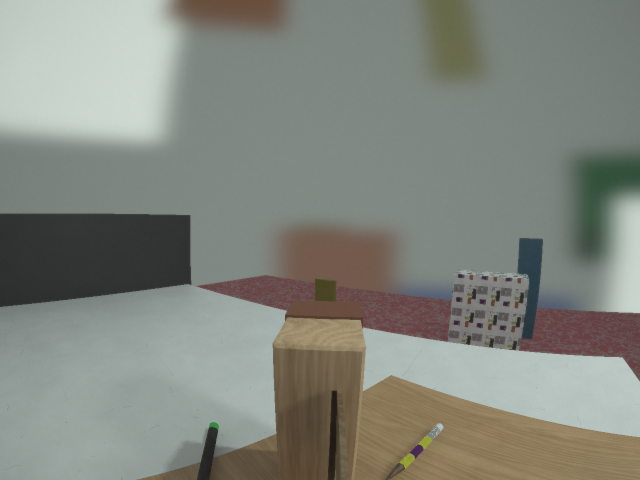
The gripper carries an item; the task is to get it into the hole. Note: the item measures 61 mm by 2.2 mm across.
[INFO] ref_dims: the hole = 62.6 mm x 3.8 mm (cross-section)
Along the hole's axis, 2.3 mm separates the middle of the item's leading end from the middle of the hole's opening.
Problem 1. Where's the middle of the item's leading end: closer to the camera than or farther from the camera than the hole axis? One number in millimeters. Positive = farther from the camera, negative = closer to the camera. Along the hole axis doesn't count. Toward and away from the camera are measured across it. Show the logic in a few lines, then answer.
Leading end at [338, 437], hole at [333, 441]
Gap along the axis ≈ 2.3 mm
Pushed straight in, it lands at [338, 435]
Its miss has a component of 6.5 px closer to the camera
Scale that way ≈ 1.46 px/mm
Offset = 6.5 / 1.46 = 4.5 mm
Answer: -4.5

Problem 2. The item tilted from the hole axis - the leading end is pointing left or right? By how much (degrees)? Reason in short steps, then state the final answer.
Leading end at [338, 437]
20 mm back along its center line: [339, 465]
If it were straight, that would be at [337, 465]
The difference has a component of 1.9 px right
At about 2.34 px/mm, that's 1.9 / 2.34 = 0.8 mm
Its back end leans asin(0.8 / 20) = 2° that way, so its leading end points left
Answer: Left, 2°

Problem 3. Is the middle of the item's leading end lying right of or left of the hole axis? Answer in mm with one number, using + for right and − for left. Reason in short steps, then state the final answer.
Leading end at [338, 437], hole at [333, 441]
Gap along the axis ≈ 2.3 mm
Pushed straight in, it lands at [338, 435]
Its miss has a component of 5.3 px right
Scale that way ≈ 2.04 px/mm
Offset = 5.3 / 2.04 = 2.6 mm
Answer: 2.6

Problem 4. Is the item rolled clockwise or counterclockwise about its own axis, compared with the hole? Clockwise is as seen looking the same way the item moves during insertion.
Counterclockwise

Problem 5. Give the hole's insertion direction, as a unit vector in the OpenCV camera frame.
[0.07, -0.04, 1.00]

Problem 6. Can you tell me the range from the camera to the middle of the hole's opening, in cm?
16.4 cm

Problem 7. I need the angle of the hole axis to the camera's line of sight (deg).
40°

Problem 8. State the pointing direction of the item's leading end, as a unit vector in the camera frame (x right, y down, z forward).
[0.03, -0.04, 1.00]

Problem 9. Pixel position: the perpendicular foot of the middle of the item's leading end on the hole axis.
[333, 444]

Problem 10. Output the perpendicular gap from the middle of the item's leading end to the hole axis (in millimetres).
5.2 mm
